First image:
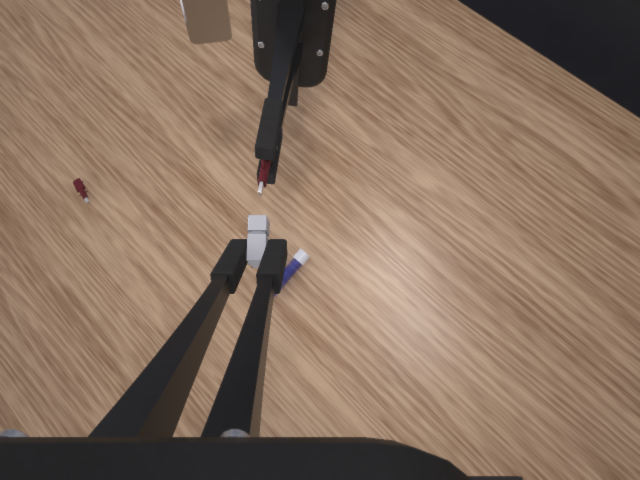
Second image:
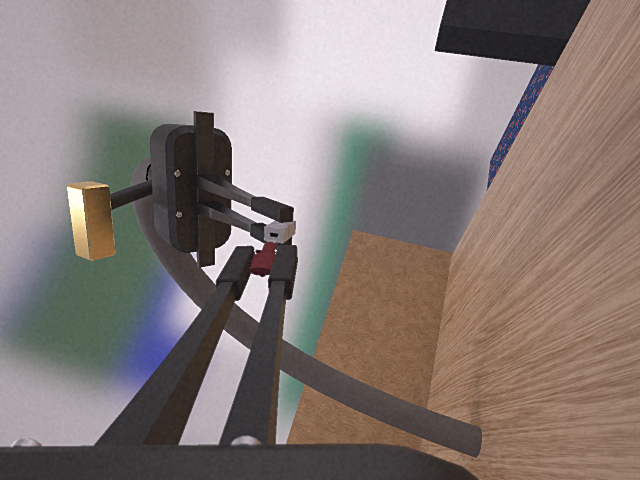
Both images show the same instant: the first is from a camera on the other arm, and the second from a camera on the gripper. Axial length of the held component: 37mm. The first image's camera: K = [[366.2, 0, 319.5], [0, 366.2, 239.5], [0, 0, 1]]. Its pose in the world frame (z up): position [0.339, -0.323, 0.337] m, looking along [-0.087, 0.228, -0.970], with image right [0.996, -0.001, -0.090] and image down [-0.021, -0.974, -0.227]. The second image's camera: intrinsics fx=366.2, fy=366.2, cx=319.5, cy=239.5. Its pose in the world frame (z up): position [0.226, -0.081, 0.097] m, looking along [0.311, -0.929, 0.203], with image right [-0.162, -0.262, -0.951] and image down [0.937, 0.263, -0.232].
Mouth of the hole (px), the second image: [273, 235]
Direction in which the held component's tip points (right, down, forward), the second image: [0.01, -0.36, 0.93]
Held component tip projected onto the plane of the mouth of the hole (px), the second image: [281, 234]
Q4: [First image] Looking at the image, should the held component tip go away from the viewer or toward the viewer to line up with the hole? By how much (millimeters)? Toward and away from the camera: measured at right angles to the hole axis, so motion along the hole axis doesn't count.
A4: 4.6 mm toward
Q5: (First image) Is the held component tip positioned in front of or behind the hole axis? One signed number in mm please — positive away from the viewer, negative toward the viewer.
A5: 4.6
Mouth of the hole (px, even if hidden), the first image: [259, 218]
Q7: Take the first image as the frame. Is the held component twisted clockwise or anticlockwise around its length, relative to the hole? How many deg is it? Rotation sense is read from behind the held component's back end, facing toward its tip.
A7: Unclear from this view: probably between 23° clockwise and 9° anticlockwise. I'd look again from closer, or from another side.
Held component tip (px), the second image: [271, 241]
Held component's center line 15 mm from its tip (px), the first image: [264, 171]
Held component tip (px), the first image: [260, 194]
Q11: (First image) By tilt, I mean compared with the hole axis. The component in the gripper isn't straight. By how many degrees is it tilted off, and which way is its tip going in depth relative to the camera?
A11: 13°, tip toward the camera
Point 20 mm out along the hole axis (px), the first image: [260, 180]
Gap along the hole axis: 14.4 mm
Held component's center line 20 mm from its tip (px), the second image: [266, 256]
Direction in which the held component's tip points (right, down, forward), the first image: [-0.08, 0.88, -0.47]
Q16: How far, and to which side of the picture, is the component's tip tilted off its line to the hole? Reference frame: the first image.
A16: 7° to the left
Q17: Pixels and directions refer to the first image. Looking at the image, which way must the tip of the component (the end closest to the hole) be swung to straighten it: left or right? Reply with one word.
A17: right
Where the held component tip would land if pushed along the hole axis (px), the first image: [259, 221]
